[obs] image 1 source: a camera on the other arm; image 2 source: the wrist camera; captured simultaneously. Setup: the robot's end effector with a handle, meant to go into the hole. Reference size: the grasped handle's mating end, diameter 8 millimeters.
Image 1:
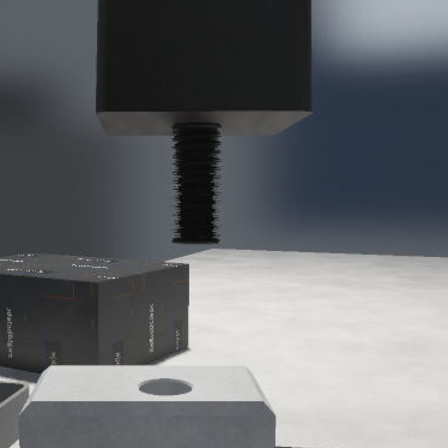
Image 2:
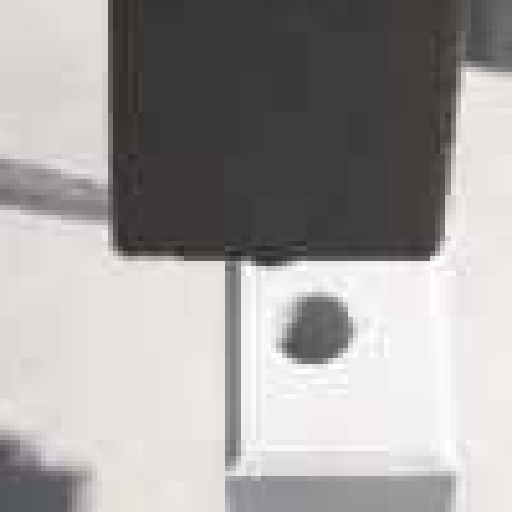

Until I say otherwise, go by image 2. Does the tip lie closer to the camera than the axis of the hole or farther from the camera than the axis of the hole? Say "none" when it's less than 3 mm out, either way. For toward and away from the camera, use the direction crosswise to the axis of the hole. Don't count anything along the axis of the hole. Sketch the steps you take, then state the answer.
Image 2: tip at x=270, y=236, hole at x=311, y=327
Image 1: tip at x=196, y=243, hole at x=165, y=386
Let g be the gap along the axis, d the offset away from image 2's camera, and s the offset to the right in image 2
s ≈ -4.1 mm
In image 2 it looks 8.8 mm out along the axis: 0.52 g + 0.85 d + 0.01 s = 8.8
In image 1 it looks 22.3 mm out along the axis: 0.95 g - 0.01 d + 0.3 s = 22.3
Solving: g = 24.7 mm, d = -4.7 mm
Final answer: closer
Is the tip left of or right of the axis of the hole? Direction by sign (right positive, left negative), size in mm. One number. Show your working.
Tip at x=270, y=236, hole at x=311, y=327
Gap along the axis ≈ 24.7 mm
Pushed straight in, it lands at x=273, y=364
Its miss has a component of 38.5 px left
Scale that way ≈ 9.32 px/mm
Offset = 38.5 / 9.32 = 4.1 mm
Final answer: -4.1
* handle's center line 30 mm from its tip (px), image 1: x=197, y=45
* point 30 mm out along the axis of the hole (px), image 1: x=166, y=208
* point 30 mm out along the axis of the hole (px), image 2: x=312, y=165
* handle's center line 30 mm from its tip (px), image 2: x=279, y=43
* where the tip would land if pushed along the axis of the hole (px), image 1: x=194, y=394
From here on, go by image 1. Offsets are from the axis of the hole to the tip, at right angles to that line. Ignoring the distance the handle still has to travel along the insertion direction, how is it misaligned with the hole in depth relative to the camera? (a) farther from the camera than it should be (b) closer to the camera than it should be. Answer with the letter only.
b
